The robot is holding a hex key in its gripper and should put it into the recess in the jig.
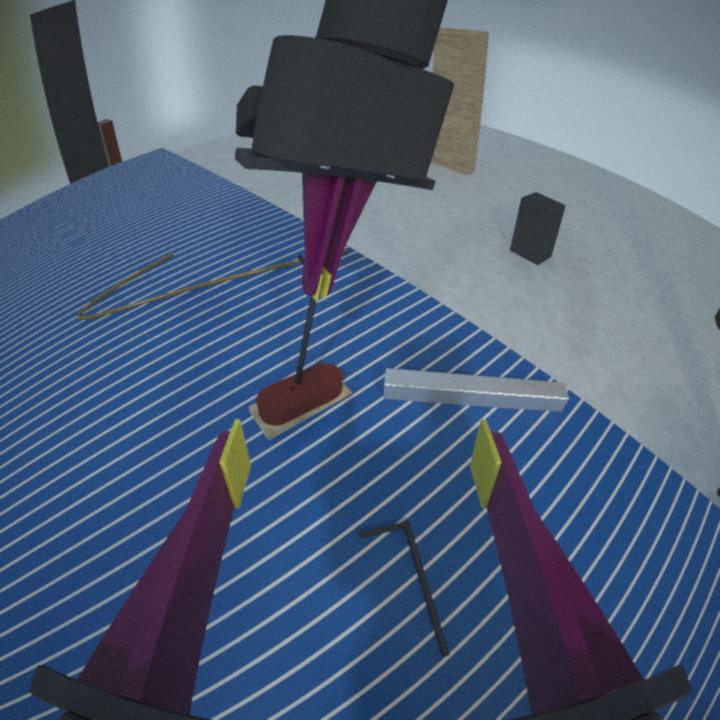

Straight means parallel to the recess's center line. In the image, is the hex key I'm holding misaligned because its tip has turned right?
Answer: No
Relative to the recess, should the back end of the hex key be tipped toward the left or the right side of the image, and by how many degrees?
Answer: Toward the left side, 11 degrees
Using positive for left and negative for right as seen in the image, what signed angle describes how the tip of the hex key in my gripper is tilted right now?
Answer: 11°
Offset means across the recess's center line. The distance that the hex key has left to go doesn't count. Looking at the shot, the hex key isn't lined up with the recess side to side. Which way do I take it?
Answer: Left
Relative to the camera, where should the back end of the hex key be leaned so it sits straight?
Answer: Toward the camera
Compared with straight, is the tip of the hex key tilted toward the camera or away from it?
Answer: The tip is tilted 5° toward the camera.
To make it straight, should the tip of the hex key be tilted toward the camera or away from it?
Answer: The tip should be tilted 5° away from the camera.
